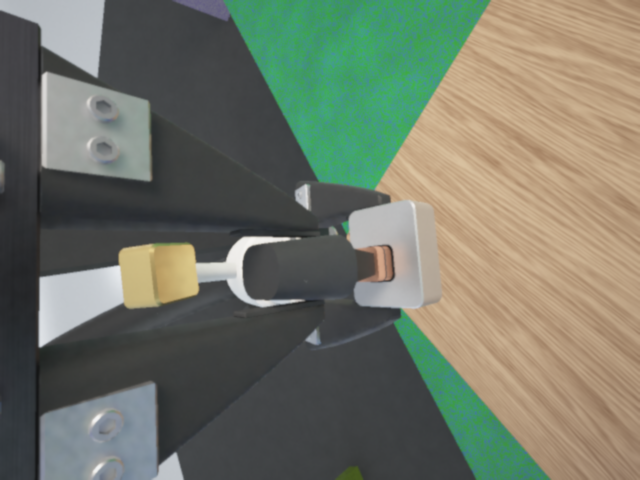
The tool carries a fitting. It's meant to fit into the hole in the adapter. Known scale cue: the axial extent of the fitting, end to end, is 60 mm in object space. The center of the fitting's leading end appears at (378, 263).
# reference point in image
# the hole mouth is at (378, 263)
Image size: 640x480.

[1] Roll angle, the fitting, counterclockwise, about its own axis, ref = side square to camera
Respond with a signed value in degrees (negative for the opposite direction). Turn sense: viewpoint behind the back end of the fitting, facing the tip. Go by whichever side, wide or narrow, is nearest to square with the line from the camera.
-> 0

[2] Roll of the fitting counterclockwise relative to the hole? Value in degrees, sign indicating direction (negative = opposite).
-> 0

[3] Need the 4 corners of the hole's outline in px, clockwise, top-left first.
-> (362, 247), (392, 243), (396, 282), (365, 282)

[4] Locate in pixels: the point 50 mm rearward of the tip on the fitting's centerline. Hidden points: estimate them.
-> (285, 270)

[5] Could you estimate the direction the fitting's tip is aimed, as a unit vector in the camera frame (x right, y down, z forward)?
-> [0.72, 0.01, 0.69]

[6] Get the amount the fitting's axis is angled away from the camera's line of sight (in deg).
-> 36 deg

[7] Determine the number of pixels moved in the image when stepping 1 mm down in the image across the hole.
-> 2.3

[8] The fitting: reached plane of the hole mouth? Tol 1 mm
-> Yes

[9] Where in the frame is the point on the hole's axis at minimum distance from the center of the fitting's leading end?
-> (378, 263)

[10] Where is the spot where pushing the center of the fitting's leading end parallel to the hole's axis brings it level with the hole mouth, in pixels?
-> (378, 263)
